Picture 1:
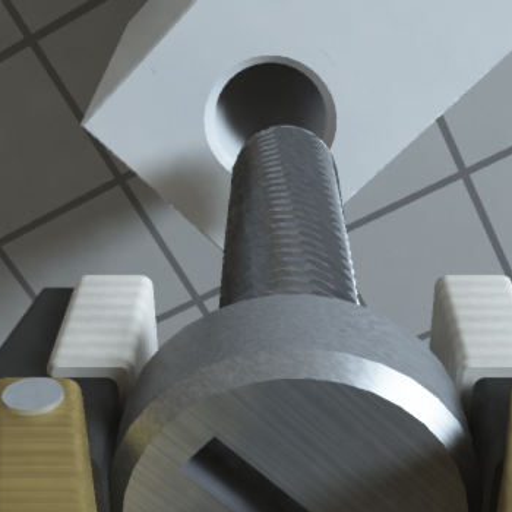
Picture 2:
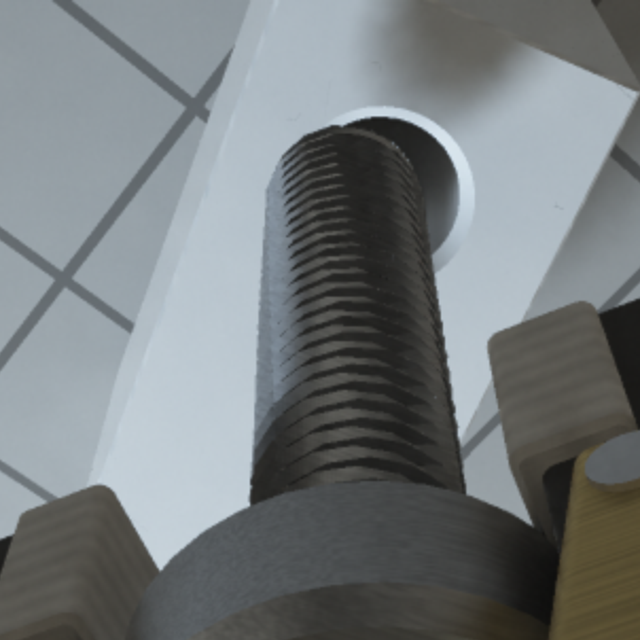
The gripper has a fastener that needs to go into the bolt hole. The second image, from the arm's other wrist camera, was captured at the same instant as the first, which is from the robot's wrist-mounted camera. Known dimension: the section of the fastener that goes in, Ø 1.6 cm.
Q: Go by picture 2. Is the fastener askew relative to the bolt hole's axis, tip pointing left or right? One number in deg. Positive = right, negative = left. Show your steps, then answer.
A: Tip at (343, 199)
50 mm back along its center line: (356, 462)
If it were straight, that would be at (346, 430)
The difference has a component of 8.8 px right
At about 13.4 px/mm, that's 8.8 / 13.4 = 0.7 mm
Its tail end leans asin(0.7 / 50) = 1° that way, so its tip points left
Final answer: -1

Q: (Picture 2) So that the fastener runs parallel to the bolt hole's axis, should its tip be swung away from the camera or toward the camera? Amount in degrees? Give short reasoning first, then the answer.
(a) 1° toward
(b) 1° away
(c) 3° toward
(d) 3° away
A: If it were straight, the fastener would be seen about 19° from end-on
It's seen about 22° from end-on
Its tail end leans 22 - 19 = 3° away from the camera, so its tip points toward the camera
Final answer: d

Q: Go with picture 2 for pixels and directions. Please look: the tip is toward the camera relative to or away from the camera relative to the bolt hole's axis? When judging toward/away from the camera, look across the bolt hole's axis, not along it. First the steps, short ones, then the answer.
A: Picture 2: tip at (343, 199), bolt hole at (379, 202)
Picture 1: tip at (284, 175), bolt hole at (270, 122)
Let g be the gap along the axis, d the offset away from picture 2's camera, and s the offset to the right in picture 2
s ≈ -3.7 mm
In picture 2 it looks -0.6 mm out along the axis: 0.33 g + 0.94 d + 0.03 s = -0.6
In picture 1 it looks 7.5 mm out along the axis: 0.32 g - 0.9 d - 0.3 s = 7.5
Solving: g = 9.3 mm, d = -3.8 mm
Final answer: Toward

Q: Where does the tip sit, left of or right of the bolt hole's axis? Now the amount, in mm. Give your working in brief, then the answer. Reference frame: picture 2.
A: Tip at (343, 199), bolt hole at (379, 202)
Gap along the axis ≈ 9.4 mm
Pushed straight in, it lands at (343, 169)
Its miss has a component of 34.8 px left
Scale that way ≈ 9.36 px/mm
Offset = 34.8 / 9.36 = 3.7 mm
Final answer: Left, 3.7 mm
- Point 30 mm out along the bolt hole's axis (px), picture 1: (268, 198)
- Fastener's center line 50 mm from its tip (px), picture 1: (289, 321)
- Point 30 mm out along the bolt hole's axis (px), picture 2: (387, 315)
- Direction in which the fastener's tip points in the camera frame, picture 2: [-0.02, -0.61, 0.79]
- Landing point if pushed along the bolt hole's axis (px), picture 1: (284, 153)

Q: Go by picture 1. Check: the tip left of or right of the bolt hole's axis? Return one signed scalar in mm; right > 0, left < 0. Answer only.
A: +2.2
